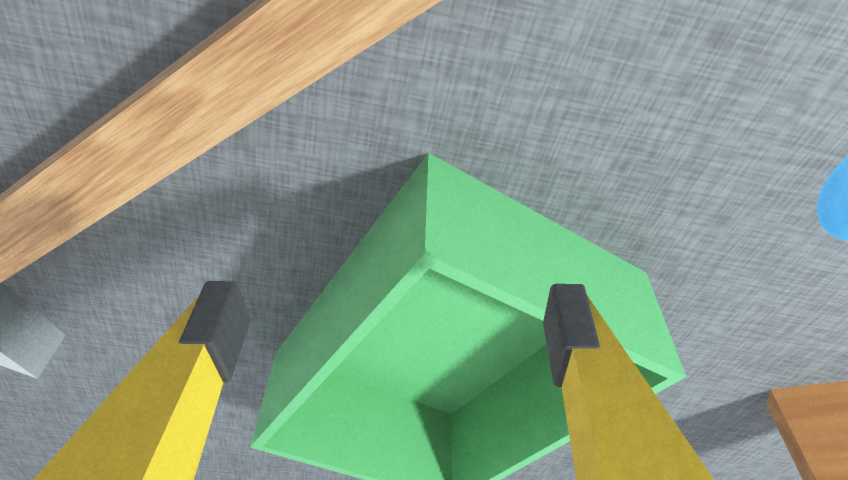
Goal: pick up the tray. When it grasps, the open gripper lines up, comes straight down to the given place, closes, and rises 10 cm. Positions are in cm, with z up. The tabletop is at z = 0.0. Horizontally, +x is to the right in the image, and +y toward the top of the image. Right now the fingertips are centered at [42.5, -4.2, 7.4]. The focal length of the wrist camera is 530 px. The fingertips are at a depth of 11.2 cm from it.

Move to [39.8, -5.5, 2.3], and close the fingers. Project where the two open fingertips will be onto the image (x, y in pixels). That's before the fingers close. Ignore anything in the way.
[211, 195] and [423, 195]

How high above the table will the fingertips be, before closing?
2.3 cm

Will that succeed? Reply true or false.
false
